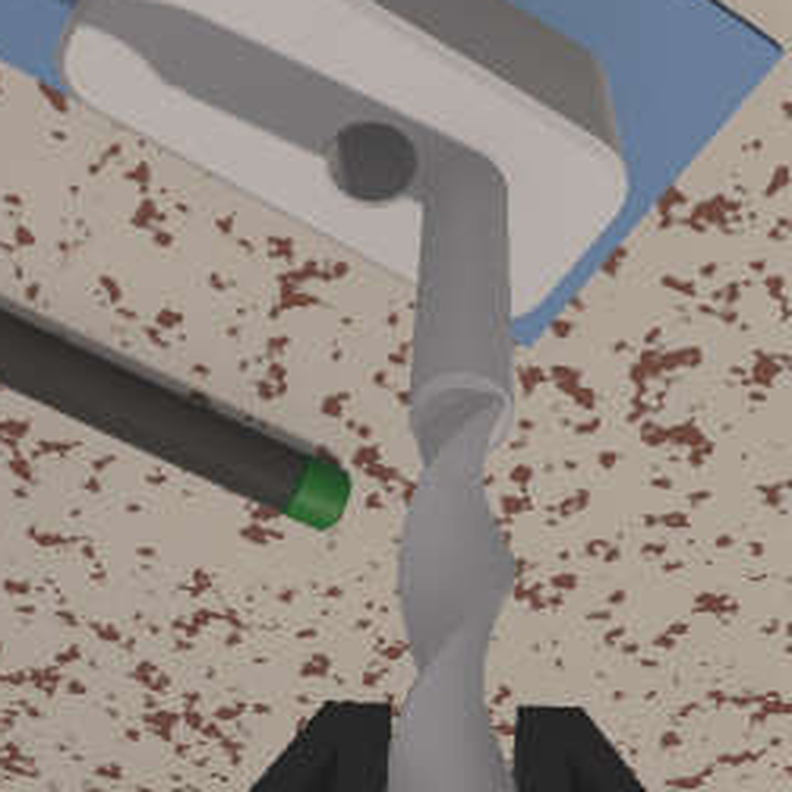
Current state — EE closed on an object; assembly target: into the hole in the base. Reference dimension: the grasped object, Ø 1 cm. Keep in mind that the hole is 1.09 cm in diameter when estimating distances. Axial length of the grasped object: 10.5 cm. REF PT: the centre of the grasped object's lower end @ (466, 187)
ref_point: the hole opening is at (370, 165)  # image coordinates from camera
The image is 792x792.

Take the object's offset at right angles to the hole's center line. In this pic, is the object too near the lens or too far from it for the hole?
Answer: Too far

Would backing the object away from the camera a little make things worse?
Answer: Yes

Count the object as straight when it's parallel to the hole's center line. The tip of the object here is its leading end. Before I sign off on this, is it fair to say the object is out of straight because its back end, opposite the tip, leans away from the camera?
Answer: No

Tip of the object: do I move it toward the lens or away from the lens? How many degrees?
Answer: Toward the lens, 3°

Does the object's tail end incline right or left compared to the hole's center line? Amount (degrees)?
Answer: left, 1°

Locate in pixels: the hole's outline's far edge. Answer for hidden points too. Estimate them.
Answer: (369, 203)

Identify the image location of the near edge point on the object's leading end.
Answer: (468, 158)

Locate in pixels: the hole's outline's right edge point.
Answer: (416, 167)

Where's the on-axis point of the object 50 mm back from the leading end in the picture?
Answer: (460, 441)

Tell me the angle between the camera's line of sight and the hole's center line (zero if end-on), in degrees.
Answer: 30°

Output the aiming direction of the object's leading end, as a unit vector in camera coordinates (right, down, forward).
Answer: [0.02, -0.55, 0.84]

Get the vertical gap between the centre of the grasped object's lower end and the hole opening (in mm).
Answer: 0 mm

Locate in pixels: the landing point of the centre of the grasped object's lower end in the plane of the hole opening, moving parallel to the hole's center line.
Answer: (466, 186)

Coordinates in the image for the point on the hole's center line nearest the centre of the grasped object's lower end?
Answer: (370, 166)
